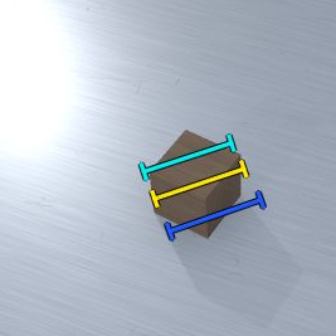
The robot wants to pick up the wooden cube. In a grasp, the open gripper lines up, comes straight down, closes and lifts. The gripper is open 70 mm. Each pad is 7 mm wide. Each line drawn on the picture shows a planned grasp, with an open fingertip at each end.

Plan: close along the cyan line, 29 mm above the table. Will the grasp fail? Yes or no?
Yes
